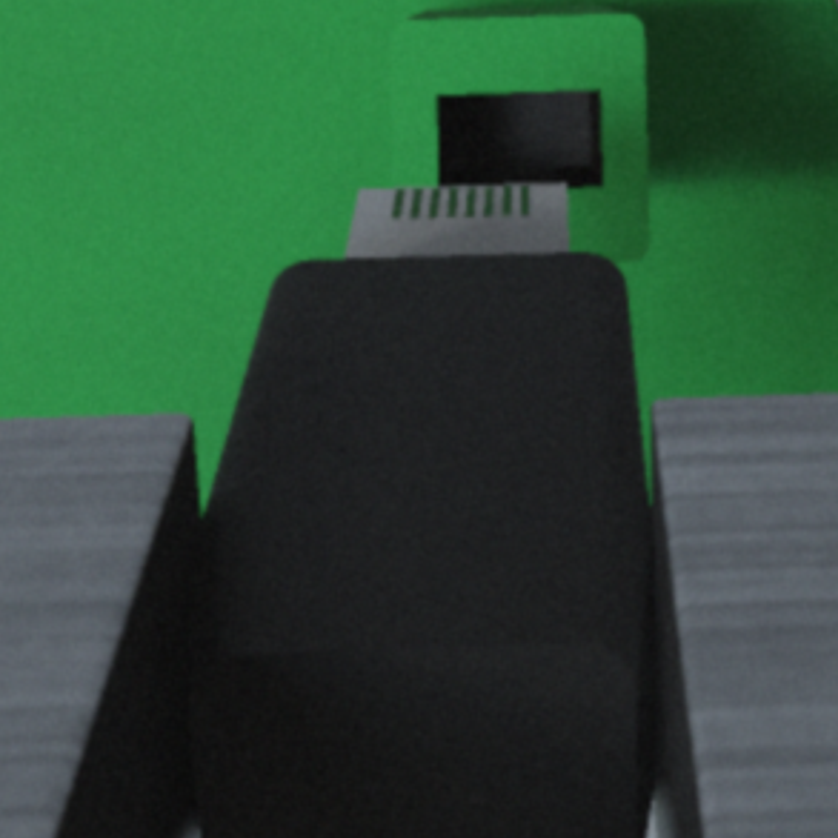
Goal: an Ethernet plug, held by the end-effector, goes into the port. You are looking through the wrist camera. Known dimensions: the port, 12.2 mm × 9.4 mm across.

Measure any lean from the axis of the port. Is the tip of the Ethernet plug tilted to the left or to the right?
The tip is tilted to the right.

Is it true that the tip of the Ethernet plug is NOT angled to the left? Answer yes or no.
yes

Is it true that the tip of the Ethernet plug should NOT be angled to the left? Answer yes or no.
no

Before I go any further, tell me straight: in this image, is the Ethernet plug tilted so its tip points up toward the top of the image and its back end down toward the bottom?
Yes

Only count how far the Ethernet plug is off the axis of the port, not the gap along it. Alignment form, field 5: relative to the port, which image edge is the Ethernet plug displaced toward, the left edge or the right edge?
Left edge

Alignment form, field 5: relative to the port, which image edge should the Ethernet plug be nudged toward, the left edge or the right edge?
Right edge

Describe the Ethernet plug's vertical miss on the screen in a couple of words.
Too far down

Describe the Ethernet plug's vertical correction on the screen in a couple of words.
Move it up
